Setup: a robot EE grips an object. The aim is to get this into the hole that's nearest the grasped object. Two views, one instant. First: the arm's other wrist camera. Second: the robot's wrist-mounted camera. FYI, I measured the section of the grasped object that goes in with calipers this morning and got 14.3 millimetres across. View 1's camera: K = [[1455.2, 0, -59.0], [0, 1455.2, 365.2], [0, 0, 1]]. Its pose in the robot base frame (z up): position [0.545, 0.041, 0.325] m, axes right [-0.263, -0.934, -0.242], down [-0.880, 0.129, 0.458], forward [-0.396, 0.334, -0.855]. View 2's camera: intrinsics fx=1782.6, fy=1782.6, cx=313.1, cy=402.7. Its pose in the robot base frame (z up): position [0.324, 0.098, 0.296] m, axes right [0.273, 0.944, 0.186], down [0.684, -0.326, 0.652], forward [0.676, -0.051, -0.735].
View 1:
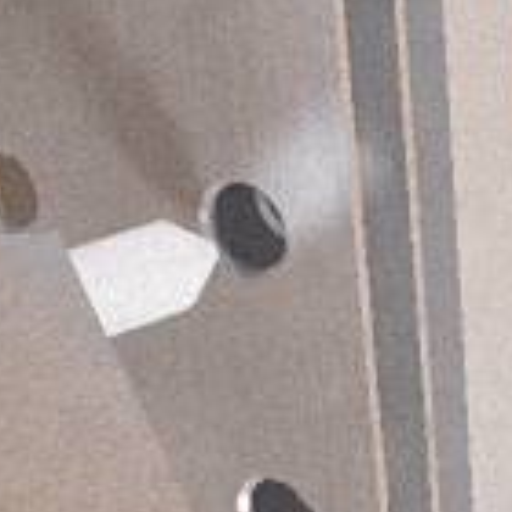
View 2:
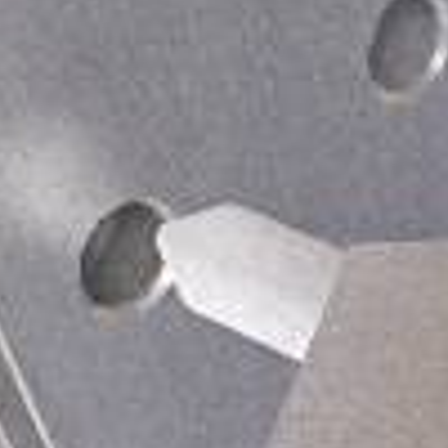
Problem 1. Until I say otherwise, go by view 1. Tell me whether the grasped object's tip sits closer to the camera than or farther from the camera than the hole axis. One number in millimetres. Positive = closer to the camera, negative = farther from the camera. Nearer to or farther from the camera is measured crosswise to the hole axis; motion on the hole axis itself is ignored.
-5.0
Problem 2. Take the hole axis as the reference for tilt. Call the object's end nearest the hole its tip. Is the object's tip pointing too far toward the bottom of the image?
Yes
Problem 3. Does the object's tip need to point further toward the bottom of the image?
No
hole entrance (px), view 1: [242, 229]
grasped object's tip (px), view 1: [209, 252]
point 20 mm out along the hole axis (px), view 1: [159, 279]
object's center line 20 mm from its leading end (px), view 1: [111, 285]
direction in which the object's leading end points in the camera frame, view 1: [0.82, -0.29, 0.49]
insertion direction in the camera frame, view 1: [0.73, -0.42, 0.54]
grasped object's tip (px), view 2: [166, 234]
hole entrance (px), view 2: [130, 259]
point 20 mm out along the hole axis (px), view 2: [231, 314]
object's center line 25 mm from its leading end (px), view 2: [319, 304]
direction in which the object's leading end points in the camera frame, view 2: [-0.79, -0.38, 0.48]
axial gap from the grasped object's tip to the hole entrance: 3.8 mm
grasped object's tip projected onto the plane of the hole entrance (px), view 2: [147, 225]
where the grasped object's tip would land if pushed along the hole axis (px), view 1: [224, 243]
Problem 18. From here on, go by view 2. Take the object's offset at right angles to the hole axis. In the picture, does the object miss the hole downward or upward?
It misses upward in the picture.
